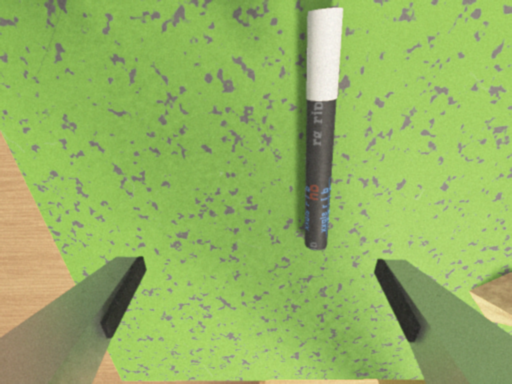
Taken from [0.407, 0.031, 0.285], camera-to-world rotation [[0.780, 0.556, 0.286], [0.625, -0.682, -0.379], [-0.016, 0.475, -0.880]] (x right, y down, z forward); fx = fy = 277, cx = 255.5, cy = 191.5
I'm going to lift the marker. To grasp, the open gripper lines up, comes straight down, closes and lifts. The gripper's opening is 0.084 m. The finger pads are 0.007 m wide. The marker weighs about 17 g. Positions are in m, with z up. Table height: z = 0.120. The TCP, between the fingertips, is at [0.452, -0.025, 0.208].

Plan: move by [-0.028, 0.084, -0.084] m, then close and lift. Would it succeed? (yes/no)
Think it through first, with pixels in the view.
Open fingertips: [238, 14] and [411, 14]
Their height above the table: 0.005 m
Way in: clear.
The fingers overlap it by 0.011 m from their tips.
Width at the pads: 0.016 m
Once gripped, the pads press on it head-on.
Weight: about 17 g
Center of mass: [319, 149], 0.068 m horizontally from the middle of where it's gripped
The pads can hold that.
Answer: yes
